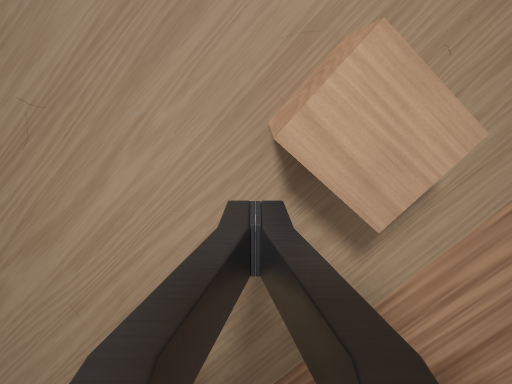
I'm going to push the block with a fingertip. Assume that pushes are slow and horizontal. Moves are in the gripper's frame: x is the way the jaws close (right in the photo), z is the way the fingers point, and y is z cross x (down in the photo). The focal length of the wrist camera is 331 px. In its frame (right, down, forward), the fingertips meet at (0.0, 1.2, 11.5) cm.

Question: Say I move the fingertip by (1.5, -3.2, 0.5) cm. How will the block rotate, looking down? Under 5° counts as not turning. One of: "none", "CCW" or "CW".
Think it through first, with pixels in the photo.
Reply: The push goes from (255, 225) to (302, 131).
In the photo, it goes mostly up.
The center of mass is at (360, 127). Projected to the push's height, it's at (372, 132).
The push's line passes left of the center of mass.
Pushing up, left of the center of mass, turns it clockwise.
Answer: CW
